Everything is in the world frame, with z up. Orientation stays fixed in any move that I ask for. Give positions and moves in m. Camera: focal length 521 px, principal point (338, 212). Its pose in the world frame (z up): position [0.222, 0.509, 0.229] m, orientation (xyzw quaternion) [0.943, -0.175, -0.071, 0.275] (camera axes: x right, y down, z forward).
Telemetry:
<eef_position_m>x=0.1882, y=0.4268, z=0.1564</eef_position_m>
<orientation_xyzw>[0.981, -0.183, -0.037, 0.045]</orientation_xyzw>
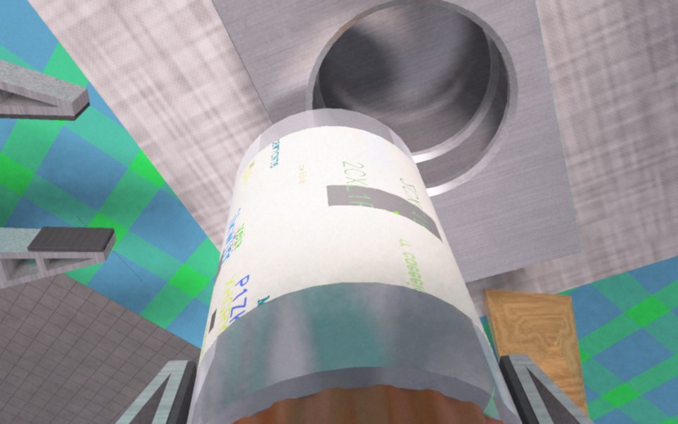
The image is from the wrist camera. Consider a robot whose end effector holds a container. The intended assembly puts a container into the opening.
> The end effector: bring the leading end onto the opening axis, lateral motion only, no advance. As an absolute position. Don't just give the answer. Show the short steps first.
Now at x=0.1882, y=0.4268, z=0.1564
Move by x=0.0347, y=0.0146, z=0.0000
x: 0.1882 + 0.0347 = 0.2229
y: 0.4268 + 0.0146 = 0.4414
z: 0.1564 + 0.0000 = 0.1564
Answer: x=0.2229, y=0.4414, z=0.1564
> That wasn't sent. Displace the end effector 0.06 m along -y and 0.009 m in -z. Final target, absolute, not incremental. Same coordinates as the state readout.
x=0.1882, y=0.3668, z=0.1474
